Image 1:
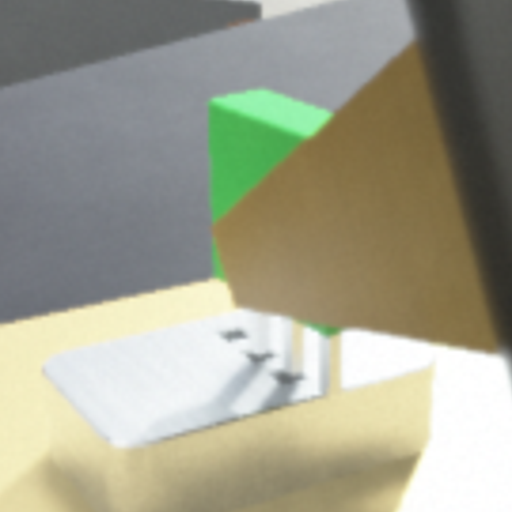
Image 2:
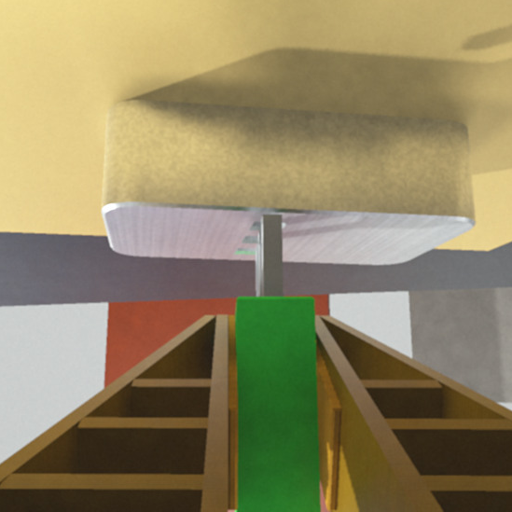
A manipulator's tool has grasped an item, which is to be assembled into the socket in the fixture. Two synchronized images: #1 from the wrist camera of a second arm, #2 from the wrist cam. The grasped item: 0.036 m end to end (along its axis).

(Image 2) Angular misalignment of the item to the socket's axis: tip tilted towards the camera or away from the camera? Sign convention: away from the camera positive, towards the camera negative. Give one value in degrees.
0
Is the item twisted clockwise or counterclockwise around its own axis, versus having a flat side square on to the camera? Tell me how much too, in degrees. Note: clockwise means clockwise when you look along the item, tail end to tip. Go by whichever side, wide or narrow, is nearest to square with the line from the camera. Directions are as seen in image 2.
clockwise, 4°
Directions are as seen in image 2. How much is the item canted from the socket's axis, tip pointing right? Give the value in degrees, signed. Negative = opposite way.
0
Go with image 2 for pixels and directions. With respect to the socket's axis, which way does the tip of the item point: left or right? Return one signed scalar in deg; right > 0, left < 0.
0
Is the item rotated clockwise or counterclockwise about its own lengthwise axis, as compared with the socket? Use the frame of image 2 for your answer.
counterclockwise
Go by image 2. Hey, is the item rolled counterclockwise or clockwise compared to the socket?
counterclockwise
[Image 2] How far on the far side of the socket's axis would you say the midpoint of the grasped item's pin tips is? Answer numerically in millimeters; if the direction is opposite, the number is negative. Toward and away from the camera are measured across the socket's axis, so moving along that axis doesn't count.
-9.0
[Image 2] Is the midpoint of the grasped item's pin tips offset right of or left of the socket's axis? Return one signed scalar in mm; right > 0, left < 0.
+1.4
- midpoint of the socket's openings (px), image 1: (260, 353)
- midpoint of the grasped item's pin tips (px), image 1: (293, 369)
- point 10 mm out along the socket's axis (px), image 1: (259, 290)
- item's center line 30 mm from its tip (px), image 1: (293, 163)
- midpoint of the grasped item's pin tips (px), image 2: (267, 233)
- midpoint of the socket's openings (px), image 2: (257, 240)
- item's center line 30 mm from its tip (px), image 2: (270, 459)
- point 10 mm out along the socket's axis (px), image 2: (258, 304)
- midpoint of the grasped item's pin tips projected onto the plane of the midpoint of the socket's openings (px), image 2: (267, 224)
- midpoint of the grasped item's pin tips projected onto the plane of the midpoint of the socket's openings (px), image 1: (293, 377)
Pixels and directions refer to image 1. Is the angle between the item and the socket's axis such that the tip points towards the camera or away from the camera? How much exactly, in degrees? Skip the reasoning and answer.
0°
